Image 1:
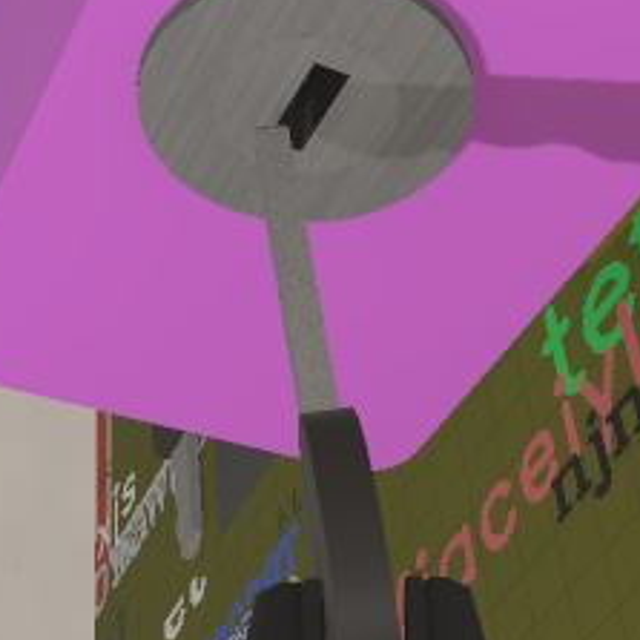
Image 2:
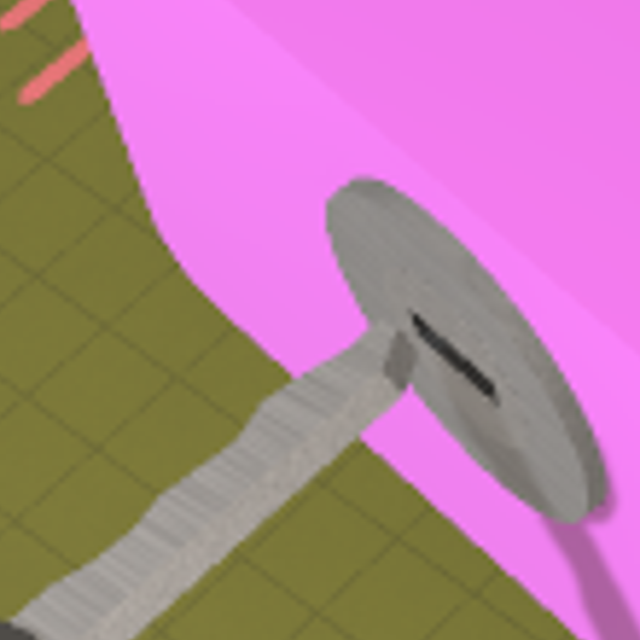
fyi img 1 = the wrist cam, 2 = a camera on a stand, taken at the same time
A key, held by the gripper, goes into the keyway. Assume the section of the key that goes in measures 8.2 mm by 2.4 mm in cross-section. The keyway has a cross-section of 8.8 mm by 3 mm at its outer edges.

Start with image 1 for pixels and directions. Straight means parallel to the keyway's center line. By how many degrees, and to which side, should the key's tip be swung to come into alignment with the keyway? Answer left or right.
6 degrees, right
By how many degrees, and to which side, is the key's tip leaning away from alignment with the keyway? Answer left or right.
6 degrees, left
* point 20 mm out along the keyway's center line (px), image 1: [317, 306]
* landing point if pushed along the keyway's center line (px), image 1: [269, 119]
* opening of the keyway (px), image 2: [455, 358]
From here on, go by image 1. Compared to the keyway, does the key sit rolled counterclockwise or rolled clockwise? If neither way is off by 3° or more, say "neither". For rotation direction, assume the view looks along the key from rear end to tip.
counterclockwise
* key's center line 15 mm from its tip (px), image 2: [218, 498]
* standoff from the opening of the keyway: 2 mm
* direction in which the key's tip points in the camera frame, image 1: [-0.20, -0.82, 0.53]
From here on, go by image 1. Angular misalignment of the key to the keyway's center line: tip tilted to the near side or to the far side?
near side
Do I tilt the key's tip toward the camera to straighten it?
No.
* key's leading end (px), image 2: [401, 335]
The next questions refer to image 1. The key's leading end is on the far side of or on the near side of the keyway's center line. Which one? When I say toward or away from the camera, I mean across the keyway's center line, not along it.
far side
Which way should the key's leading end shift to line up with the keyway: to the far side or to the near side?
near side
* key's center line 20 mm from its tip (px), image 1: [306, 344]
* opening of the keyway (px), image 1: [307, 108]
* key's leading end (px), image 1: [269, 137]
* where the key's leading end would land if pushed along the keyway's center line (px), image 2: [425, 316]
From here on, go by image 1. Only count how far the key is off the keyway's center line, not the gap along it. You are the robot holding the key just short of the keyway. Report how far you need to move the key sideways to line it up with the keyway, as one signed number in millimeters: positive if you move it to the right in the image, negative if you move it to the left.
+3 mm
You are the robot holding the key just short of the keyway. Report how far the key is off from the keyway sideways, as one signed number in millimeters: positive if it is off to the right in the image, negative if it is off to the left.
-3 mm
